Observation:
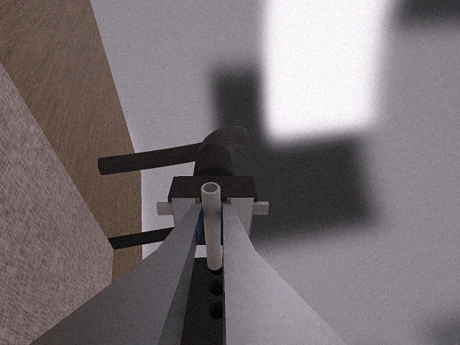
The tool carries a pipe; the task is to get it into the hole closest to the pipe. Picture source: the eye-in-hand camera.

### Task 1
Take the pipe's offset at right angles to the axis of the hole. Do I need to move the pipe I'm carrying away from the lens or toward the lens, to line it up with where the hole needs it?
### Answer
I need to move it away from the lens.
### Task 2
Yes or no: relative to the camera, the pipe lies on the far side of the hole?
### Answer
No
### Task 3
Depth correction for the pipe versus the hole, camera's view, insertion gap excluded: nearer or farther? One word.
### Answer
farther
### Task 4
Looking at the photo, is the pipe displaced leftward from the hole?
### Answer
Yes
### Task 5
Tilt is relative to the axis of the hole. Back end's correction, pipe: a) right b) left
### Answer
a
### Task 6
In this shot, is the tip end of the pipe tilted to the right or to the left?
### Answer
It's tilted to the right.
